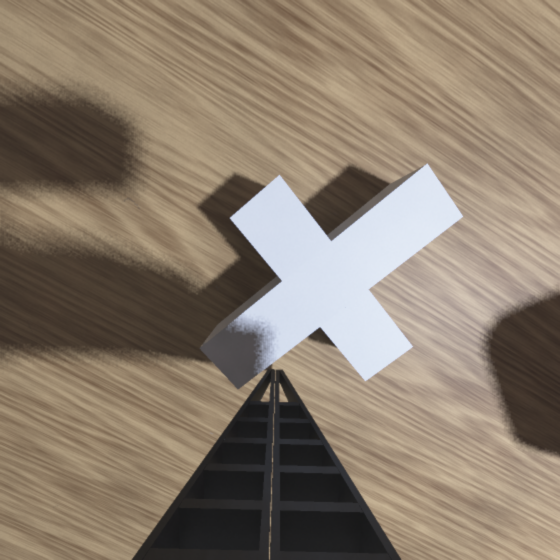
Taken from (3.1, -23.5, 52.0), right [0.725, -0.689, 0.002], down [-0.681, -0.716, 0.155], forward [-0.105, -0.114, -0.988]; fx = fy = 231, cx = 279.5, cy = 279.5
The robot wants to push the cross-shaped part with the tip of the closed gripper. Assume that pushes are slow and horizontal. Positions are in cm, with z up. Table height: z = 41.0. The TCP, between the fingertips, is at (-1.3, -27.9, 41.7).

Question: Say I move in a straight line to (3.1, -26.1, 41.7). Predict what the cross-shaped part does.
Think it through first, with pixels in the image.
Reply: The push goes from (275, 374) to (317, 285).
In the image, it goes mostly up.
The center of mass is at (319, 279).
The push's line passes through the center of mass.
Pushing up, through the center of mass, slides it with almost no turn.
Answer: It slides along with almost no turn.
